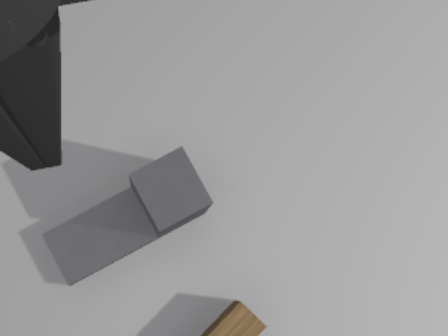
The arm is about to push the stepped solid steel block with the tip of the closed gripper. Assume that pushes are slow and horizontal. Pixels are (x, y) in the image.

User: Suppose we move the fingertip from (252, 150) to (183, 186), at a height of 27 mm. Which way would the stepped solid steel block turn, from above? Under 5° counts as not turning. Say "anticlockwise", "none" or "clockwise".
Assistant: none
